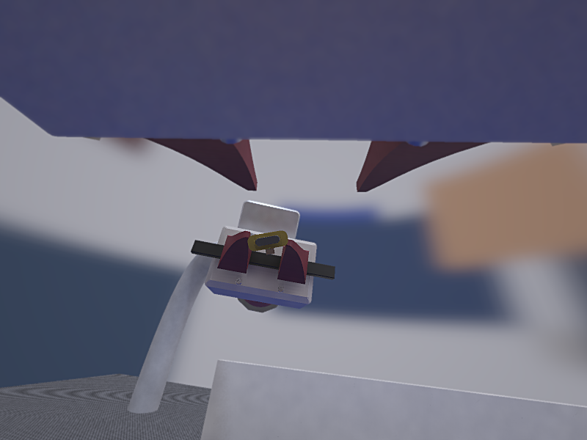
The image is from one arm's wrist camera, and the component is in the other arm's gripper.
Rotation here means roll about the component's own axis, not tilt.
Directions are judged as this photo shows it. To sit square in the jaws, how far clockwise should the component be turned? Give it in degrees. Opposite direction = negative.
21
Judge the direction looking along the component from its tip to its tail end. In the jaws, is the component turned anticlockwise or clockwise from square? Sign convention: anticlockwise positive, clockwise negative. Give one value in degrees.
21
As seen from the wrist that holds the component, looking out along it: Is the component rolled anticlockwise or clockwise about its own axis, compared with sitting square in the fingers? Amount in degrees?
21° clockwise
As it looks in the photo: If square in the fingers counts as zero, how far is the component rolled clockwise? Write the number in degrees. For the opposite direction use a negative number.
-21
